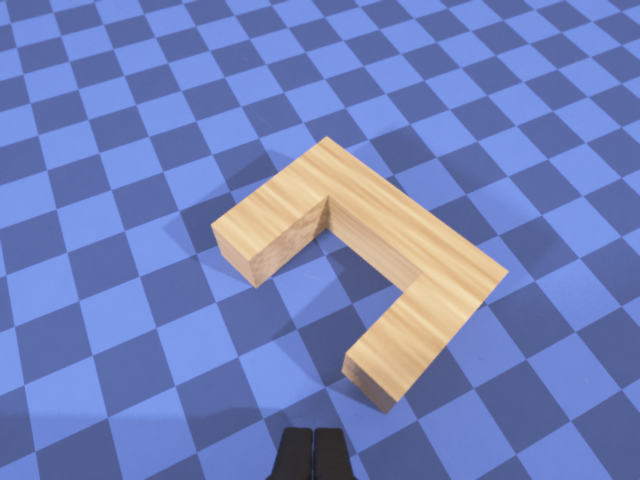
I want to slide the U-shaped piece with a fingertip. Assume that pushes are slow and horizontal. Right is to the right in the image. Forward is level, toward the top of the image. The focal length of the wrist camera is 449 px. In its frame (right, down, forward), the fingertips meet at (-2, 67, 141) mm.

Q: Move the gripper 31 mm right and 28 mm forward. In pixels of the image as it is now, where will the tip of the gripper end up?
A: (401, 362)

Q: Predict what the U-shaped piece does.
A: It slides, and turns counterclockwise by about 15° (seen from above).
